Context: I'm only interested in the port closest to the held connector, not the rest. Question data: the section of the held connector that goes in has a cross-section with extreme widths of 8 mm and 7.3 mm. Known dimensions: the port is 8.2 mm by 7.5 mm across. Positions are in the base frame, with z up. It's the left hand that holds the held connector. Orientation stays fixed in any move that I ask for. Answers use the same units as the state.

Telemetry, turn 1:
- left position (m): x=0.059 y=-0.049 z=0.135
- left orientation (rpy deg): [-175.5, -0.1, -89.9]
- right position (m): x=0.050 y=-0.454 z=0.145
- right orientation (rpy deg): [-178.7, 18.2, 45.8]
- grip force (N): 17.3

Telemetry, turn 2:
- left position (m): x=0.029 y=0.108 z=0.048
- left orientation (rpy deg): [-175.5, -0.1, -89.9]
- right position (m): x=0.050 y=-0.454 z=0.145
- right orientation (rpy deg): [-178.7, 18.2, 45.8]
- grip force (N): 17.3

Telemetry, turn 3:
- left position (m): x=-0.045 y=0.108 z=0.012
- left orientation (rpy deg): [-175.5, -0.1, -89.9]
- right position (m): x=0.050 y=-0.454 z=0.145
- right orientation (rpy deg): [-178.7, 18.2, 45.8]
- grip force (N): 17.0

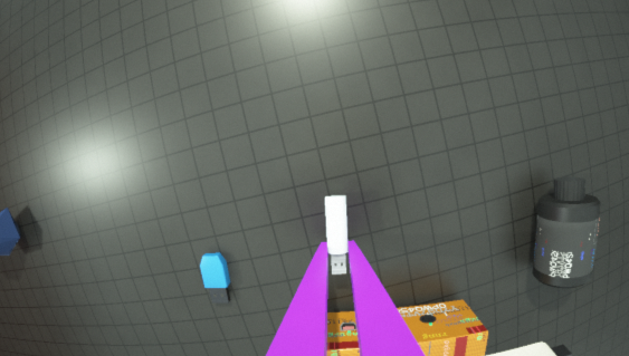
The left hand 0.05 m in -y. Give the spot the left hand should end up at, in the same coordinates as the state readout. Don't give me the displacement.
x=-0.045 y=0.058 z=0.012
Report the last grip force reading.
17.0 N
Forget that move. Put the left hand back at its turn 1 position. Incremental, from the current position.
x=0.104 y=-0.157 z=0.123
